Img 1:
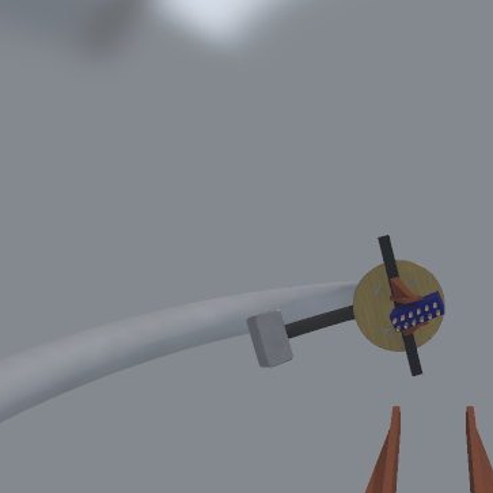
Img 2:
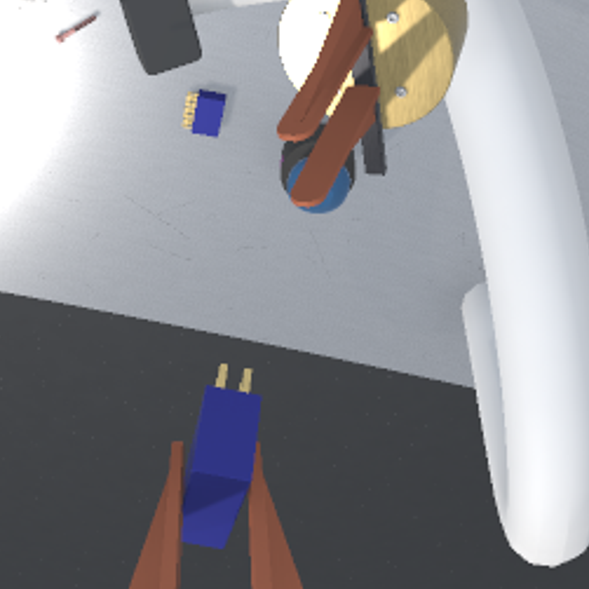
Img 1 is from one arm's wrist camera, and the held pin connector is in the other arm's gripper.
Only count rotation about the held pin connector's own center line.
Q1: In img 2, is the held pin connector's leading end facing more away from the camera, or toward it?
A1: Away
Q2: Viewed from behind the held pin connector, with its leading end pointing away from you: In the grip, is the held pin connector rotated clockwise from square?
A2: Yes
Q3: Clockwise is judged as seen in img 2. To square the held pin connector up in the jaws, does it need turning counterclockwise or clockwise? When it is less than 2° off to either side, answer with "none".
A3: Counterclockwise
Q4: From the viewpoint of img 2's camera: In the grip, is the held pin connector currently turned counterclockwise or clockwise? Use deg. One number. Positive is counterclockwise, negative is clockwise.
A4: -9
